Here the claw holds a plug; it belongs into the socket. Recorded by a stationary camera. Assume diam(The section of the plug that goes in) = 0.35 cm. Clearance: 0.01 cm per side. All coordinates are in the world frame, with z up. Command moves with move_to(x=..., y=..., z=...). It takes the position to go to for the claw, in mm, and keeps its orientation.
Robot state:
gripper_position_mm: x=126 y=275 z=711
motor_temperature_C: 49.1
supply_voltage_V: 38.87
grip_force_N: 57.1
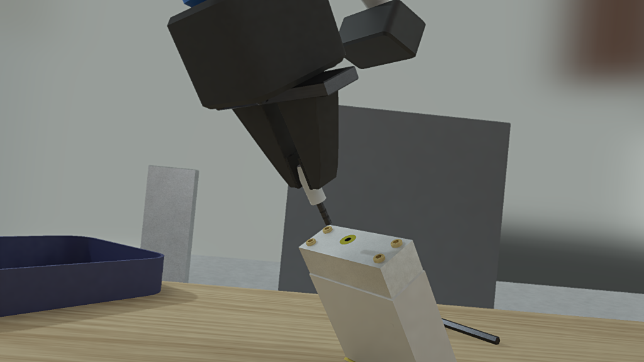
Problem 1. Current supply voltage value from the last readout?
38.87 V
